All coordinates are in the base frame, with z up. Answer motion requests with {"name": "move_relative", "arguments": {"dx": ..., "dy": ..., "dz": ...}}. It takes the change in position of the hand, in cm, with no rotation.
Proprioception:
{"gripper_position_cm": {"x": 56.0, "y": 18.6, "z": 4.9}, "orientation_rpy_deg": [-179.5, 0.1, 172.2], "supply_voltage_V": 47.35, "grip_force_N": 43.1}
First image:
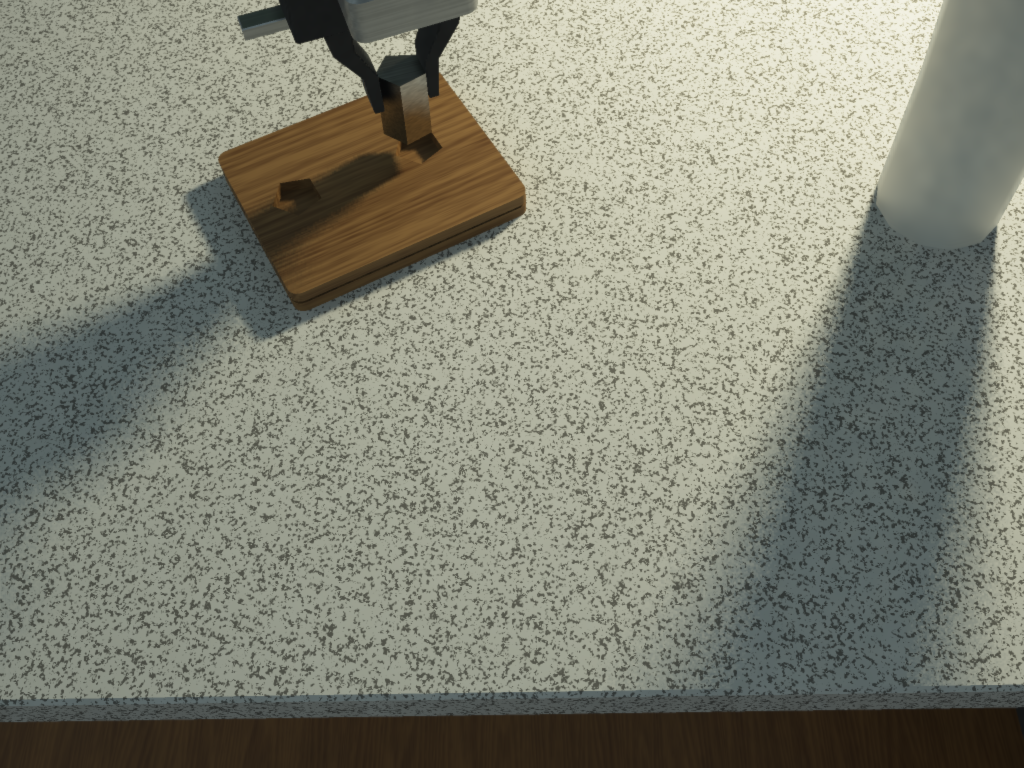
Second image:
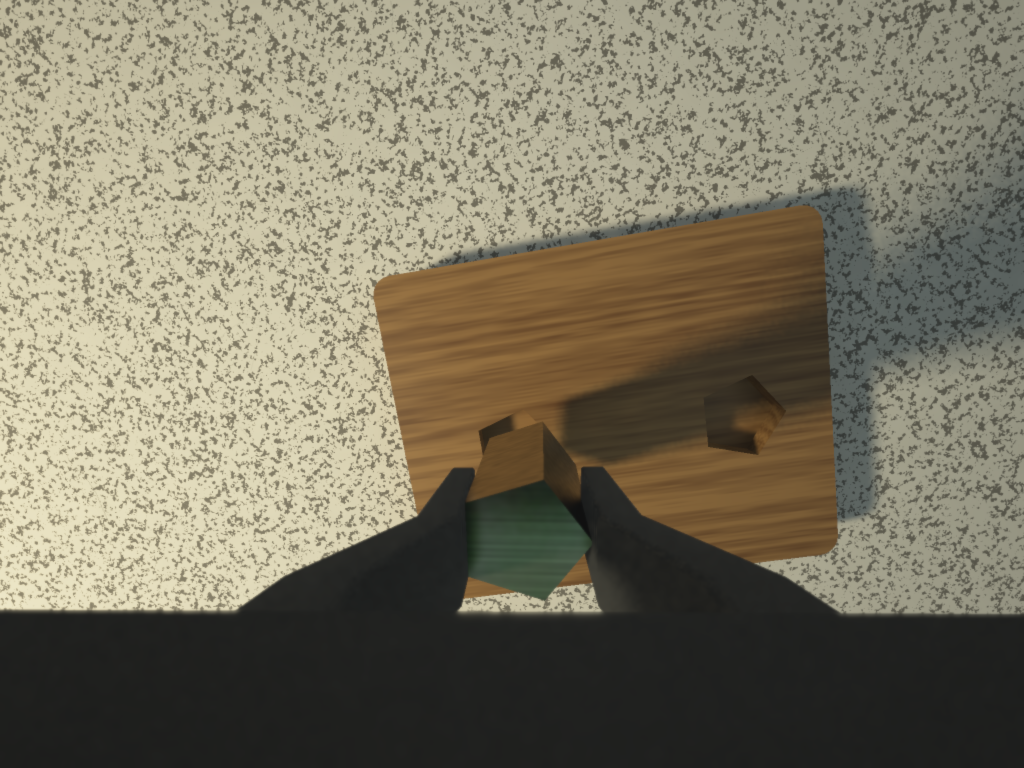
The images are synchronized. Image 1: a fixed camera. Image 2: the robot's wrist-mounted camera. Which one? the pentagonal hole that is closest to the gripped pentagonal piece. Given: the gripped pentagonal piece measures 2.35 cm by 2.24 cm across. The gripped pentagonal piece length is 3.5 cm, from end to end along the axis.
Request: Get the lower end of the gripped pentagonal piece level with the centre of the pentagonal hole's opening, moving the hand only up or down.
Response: {"name": "move_relative", "arguments": {"dx": 0.0, "dy": 0.0, "dz": -1.4}}
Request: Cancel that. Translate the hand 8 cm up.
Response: {"name": "move_relative", "arguments": {"dx": 0.0, "dy": 0.0, "dz": 8.0}}
